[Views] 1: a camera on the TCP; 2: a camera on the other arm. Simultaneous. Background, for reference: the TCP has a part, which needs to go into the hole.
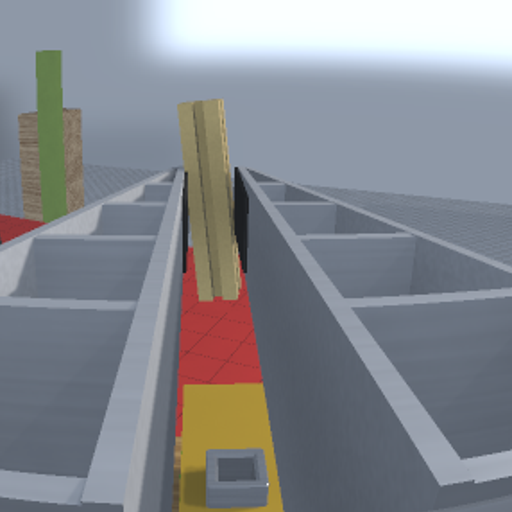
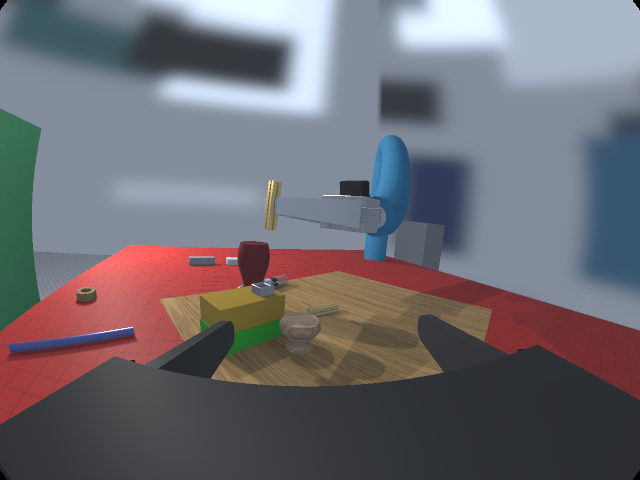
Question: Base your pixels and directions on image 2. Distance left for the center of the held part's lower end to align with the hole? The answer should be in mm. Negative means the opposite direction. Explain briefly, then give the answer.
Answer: Tip at (269, 229), hole at (263, 284)
Gap along the axis ≈ 61.6 mm
Pushed straight in, it lands at (266, 286)
Its miss has a component of 4.0 px right
Scale that way ≈ 0.91 px/mm
Offset = 4.0 / 0.91 = 4.4 mm
Answer: +4.4

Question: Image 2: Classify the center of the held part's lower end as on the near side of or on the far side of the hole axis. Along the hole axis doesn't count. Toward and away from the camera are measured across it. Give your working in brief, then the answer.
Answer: Image 2: tip at (269, 229), hole at (263, 284)
Image 1: tip at (220, 293), hole at (236, 466)
Let g be the gap along the axis, d the offset away from image 2's camera, and s the offset to the right in image 2
s ≈ 4.4 mm
In image 2 it looks 57.4 mm out along the axis: 0.95 g + 0.3 d = 57.4
In image 1 it looks -6.1 mm across the axis (right is positive): 0.83 d - 0.56 s = -6.1
Solving: g = 61.8 mm, d = -4.4 mm
Answer: Near side

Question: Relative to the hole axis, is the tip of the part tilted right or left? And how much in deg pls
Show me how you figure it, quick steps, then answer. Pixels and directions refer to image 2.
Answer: Tip at (269, 229)
50 mm back along its center line: (275, 181)
If it were straight, that would be at (273, 181)
The difference has a component of 1.9 px right
At about 0.97 px/mm, that's 1.9 / 0.97 = 2.0 mm
Its upper end leans asin(2.0 / 50) = 2° that way, so its tip points left
Answer: Left, 2°

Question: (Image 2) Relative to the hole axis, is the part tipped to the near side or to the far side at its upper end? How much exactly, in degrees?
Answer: Near side, 6°

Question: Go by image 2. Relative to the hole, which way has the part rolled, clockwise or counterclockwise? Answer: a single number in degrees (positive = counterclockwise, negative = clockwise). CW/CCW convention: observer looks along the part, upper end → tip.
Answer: -10
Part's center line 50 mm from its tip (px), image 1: (200, 103)
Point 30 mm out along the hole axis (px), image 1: (239, 390)
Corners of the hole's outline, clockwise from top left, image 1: (217, 455), (253, 454), (256, 478), (218, 478)
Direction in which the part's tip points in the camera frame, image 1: [0.11, 0.98, 0.17]
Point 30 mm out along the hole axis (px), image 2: (264, 258)
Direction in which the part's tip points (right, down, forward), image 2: [-0.14, 0.97, 0.20]
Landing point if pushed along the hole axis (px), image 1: (216, 468)
